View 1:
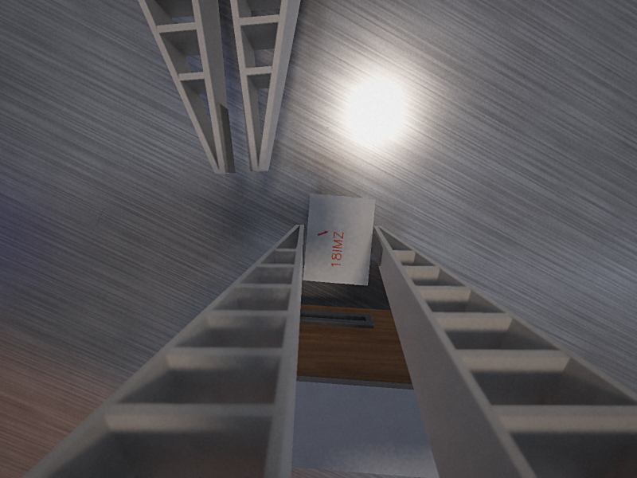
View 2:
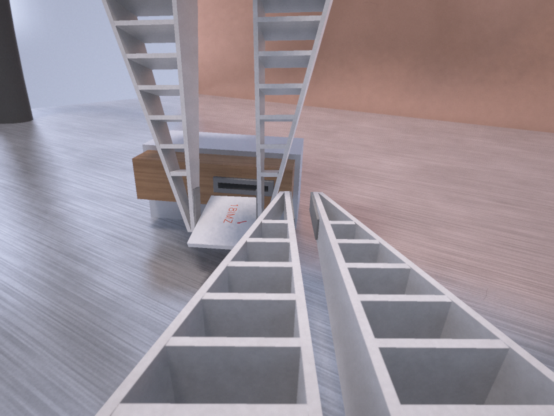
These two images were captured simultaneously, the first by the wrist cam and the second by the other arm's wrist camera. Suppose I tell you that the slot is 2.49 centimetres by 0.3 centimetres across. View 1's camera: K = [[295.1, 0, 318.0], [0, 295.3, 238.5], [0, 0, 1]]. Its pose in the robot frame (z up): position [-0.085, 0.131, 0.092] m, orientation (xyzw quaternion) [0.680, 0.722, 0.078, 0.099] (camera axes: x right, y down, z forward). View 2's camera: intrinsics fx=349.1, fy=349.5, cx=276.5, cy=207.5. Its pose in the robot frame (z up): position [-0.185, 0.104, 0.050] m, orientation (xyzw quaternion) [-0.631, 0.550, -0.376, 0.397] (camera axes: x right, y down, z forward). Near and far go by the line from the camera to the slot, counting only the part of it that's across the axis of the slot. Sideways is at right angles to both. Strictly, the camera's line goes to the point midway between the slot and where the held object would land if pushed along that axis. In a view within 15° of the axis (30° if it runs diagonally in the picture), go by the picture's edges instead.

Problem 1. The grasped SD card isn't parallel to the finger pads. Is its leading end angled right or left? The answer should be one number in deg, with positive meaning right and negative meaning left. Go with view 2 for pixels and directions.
4
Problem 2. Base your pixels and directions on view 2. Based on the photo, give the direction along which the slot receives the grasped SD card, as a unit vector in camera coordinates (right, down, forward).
[0.11, -0.40, 0.91]
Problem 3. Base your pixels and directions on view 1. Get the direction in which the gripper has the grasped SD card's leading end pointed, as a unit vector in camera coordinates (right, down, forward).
[-0.09, 1.00, 0.02]
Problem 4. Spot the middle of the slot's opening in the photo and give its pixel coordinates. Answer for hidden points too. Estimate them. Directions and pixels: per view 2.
[243, 187]
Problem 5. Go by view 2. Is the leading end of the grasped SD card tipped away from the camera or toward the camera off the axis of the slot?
Toward
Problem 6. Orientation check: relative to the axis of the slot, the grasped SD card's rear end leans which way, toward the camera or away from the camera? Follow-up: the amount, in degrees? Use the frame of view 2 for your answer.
13 degrees away
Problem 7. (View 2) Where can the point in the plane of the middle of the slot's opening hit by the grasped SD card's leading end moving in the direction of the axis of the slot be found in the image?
[243, 187]
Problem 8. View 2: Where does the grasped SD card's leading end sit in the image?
[237, 198]
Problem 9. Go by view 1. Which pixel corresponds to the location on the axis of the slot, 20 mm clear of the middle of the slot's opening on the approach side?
[336, 267]
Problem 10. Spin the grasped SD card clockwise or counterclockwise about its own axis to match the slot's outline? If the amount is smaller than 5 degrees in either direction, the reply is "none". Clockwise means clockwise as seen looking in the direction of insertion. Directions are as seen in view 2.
none
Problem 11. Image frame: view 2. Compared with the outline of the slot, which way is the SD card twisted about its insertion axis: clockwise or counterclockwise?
It's twisted counterclockwise.
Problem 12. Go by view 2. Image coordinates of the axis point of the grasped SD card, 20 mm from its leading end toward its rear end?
[225, 226]
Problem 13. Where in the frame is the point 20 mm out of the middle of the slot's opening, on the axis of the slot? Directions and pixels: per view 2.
[233, 202]
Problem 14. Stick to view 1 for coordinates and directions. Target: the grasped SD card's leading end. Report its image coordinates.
[335, 282]
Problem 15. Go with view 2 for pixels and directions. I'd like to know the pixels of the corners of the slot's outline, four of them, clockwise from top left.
[217, 182], [268, 186], [268, 191], [218, 188]
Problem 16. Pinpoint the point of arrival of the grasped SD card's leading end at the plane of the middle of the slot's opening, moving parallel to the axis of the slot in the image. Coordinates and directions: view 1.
[332, 316]
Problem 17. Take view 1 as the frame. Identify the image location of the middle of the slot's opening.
[333, 316]
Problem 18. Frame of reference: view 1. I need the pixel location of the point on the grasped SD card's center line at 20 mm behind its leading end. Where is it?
[339, 228]
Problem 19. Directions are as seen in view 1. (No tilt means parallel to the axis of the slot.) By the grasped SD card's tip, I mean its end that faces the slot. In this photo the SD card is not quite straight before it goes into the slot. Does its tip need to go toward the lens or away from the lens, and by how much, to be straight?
Away from the lens, 14°
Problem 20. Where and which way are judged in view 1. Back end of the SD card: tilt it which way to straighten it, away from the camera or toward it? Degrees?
Toward the camera, 14°
